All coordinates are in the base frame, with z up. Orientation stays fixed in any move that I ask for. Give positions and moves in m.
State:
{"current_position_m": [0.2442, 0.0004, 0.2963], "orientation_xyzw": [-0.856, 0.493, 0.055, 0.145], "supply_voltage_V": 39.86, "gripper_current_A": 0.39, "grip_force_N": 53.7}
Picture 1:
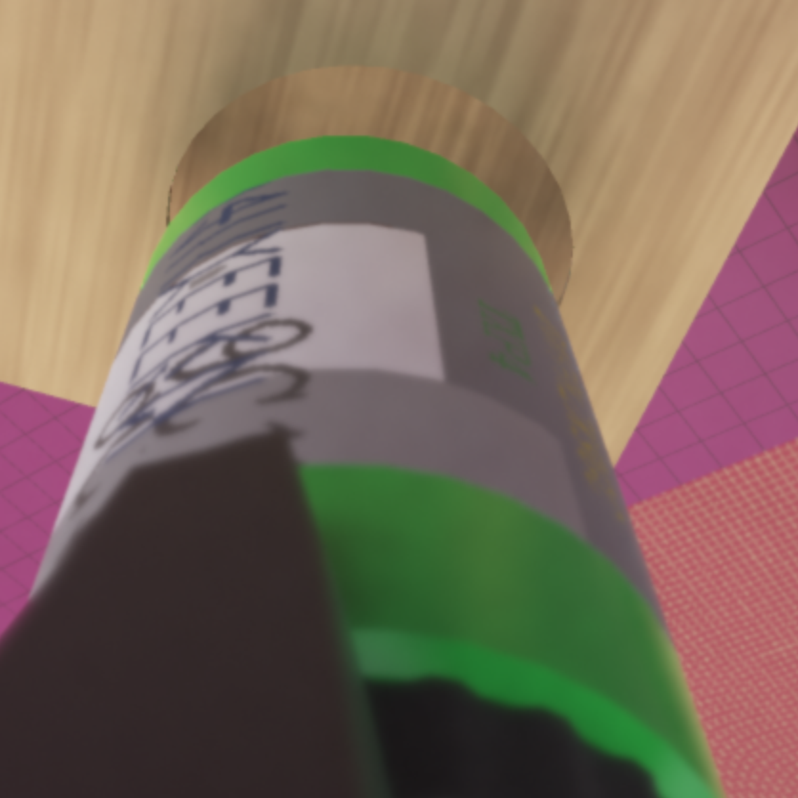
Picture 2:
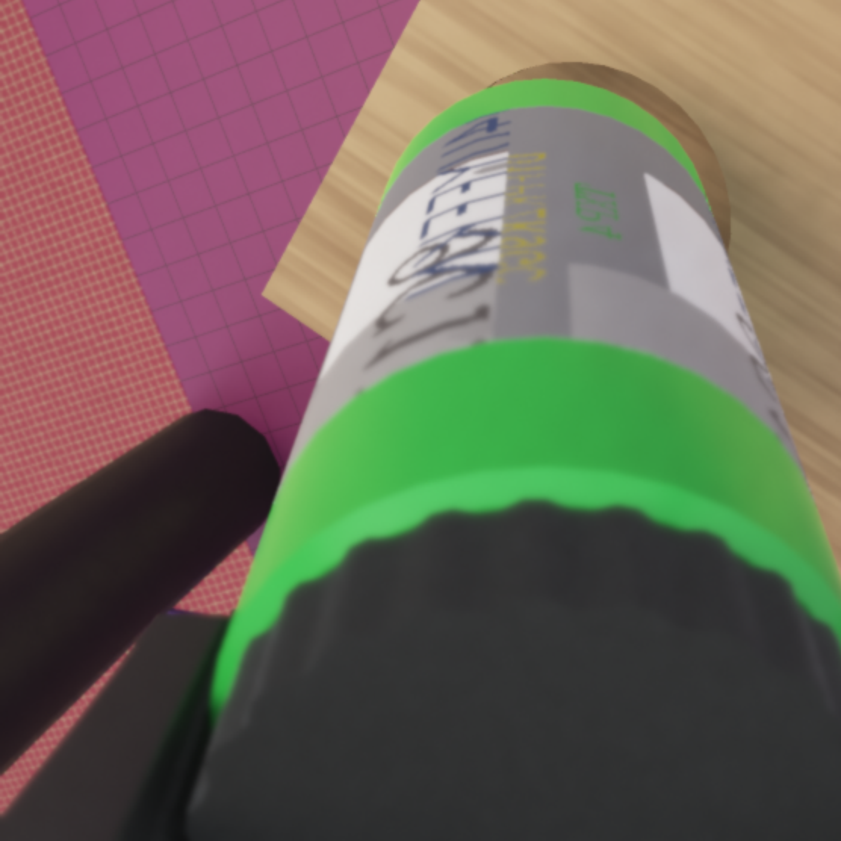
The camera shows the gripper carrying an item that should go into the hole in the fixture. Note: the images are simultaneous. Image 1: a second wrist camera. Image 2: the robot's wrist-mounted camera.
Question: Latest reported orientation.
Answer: [-0.856, 0.493, 0.055, 0.145]

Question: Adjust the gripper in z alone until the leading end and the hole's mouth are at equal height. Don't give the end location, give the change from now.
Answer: [0.0000, 0.0000, -0.0201]
